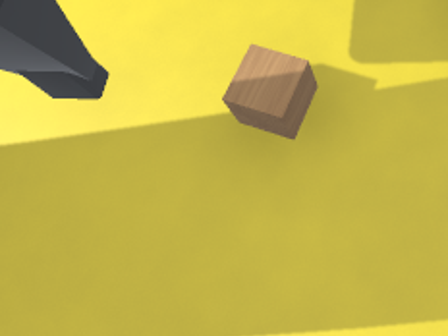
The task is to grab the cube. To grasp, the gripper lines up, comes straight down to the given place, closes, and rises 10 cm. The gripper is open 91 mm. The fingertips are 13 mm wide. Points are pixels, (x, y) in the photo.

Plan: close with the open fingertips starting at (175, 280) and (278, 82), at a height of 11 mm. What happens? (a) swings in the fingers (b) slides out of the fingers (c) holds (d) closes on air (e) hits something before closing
e
